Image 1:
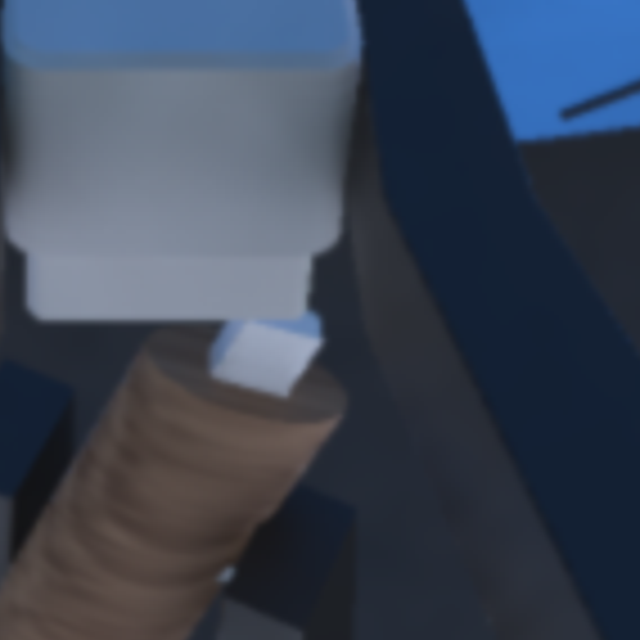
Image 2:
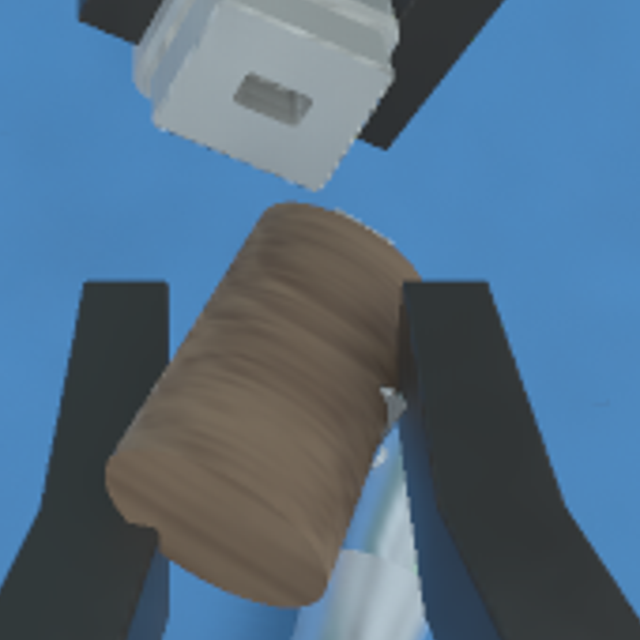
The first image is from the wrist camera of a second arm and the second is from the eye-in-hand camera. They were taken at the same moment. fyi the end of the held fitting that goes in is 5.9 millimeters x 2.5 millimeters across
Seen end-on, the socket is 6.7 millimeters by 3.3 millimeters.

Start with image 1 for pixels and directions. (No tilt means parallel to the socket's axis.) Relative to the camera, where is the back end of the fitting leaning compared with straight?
Toward the camera
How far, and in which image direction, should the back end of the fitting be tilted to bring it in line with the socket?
20° to the right
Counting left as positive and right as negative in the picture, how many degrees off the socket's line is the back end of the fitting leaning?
20°
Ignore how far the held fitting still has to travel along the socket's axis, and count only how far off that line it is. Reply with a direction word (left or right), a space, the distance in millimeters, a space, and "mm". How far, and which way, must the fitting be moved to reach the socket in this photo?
left 8 mm
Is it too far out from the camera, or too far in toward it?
Too far out from the camera, 4 mm.
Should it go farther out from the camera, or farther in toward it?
Farther in toward the camera, 4 mm.
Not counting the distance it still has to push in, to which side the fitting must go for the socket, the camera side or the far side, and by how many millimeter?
To the camera side, 4 mm.
